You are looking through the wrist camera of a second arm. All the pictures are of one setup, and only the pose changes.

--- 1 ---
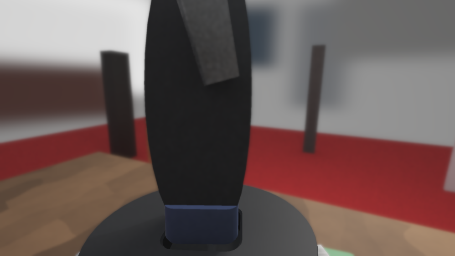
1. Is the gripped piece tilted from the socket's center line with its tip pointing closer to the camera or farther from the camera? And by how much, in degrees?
0°
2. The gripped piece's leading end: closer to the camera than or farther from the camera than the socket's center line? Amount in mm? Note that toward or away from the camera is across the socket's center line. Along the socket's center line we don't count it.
0.4 mm farther
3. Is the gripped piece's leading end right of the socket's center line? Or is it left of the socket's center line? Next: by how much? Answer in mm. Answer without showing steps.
0.0 mm
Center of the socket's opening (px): [205, 224]
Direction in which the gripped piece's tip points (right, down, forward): [-0.01, 0.99, 0.12]

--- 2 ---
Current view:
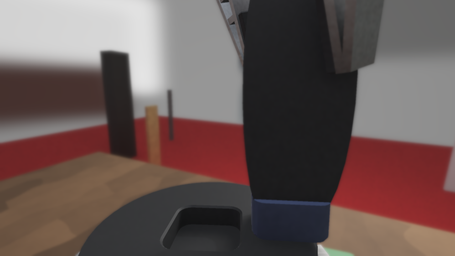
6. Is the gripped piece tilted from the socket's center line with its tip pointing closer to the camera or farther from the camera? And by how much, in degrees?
1° closer
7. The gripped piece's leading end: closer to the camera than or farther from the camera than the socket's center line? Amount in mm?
0.2 mm closer
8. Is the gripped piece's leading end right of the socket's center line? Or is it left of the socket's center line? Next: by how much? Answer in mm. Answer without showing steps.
24.5 mm right
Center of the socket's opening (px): [205, 224]
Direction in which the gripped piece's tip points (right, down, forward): [-0.01, 0.99, 0.11]
